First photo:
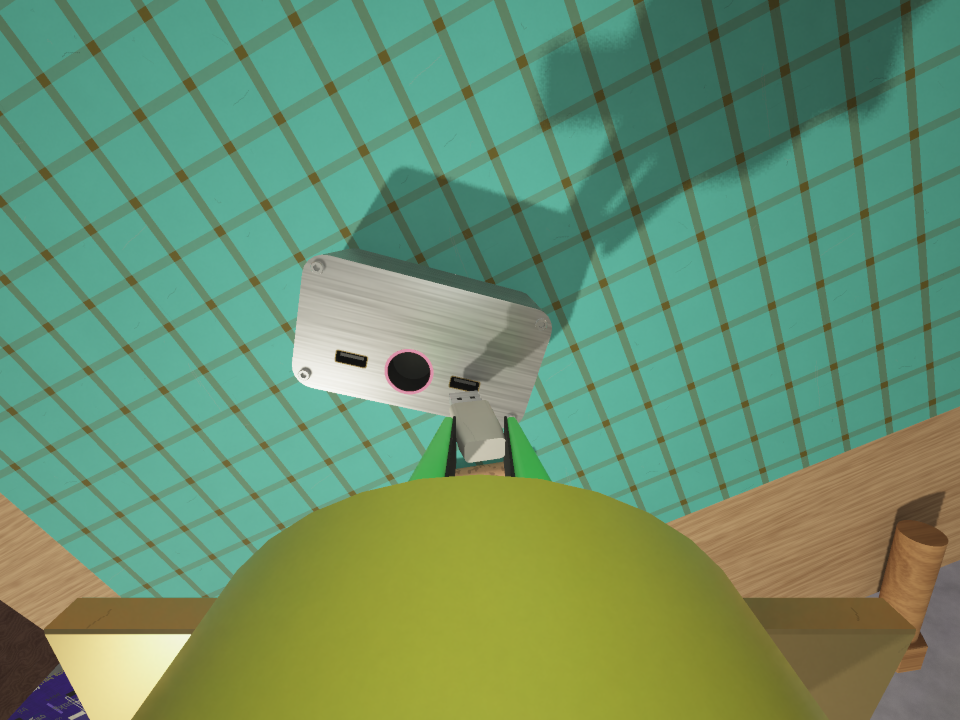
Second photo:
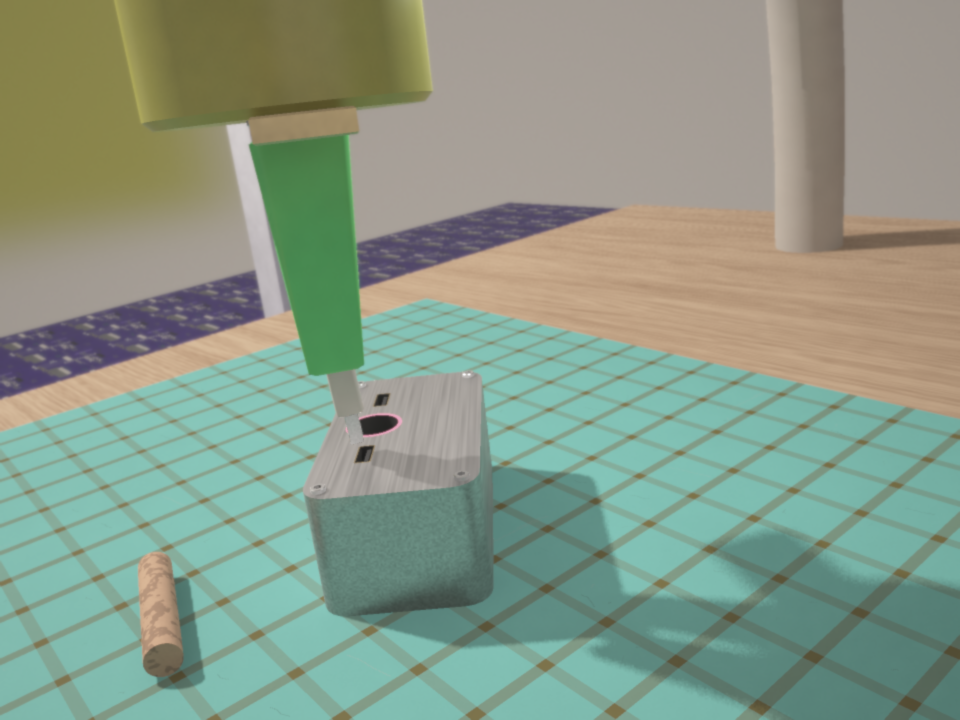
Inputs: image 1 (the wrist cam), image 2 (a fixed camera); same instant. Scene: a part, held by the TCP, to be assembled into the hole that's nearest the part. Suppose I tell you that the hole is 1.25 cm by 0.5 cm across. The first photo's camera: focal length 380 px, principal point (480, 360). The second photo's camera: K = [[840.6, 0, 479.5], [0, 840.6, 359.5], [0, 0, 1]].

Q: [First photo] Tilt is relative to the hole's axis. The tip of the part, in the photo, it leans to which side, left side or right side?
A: left
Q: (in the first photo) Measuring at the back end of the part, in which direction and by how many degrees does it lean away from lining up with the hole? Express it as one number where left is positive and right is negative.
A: -11°
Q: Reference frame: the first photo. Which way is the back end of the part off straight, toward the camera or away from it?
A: Away from the camera, by 3°.
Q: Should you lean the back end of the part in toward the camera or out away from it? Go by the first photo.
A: toward
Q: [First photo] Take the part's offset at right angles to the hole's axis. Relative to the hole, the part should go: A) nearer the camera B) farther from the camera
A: A
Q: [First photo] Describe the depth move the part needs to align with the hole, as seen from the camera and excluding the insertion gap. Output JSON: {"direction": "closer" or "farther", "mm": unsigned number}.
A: {"direction": "closer", "mm": 2}
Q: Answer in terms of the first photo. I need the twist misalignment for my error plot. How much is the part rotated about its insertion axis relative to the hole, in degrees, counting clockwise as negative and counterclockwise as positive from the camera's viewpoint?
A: 15°
